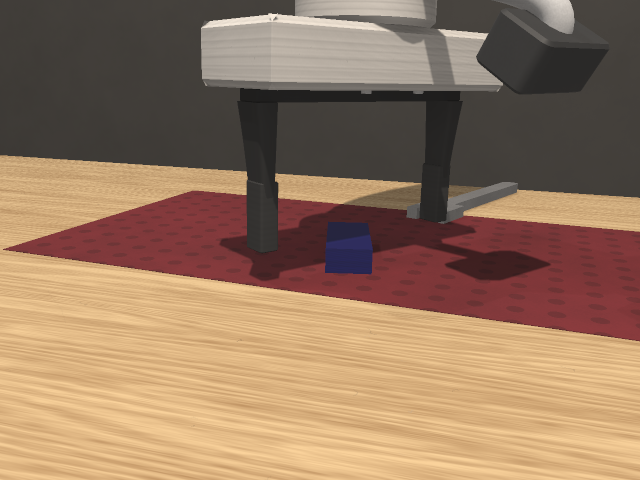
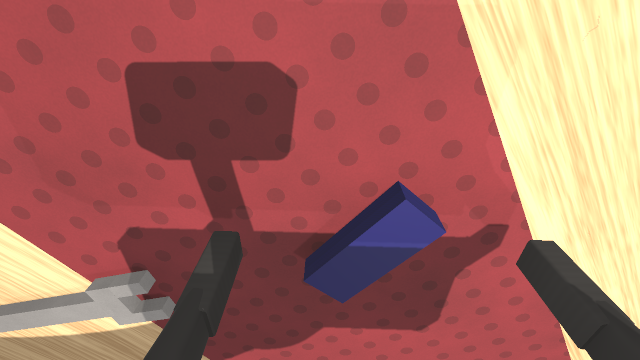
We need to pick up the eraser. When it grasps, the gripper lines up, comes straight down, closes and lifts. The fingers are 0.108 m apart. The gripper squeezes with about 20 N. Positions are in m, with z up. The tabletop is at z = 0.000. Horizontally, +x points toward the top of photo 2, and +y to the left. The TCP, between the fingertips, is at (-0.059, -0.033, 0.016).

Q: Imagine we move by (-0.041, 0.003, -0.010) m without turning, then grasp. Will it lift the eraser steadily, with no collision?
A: No.
